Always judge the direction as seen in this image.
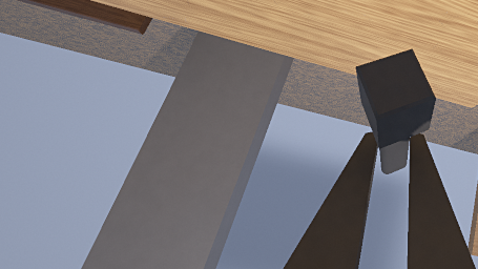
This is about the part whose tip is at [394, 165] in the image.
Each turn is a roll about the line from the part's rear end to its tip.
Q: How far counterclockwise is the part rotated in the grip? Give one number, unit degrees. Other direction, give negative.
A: +24
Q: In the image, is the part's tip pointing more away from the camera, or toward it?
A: Away
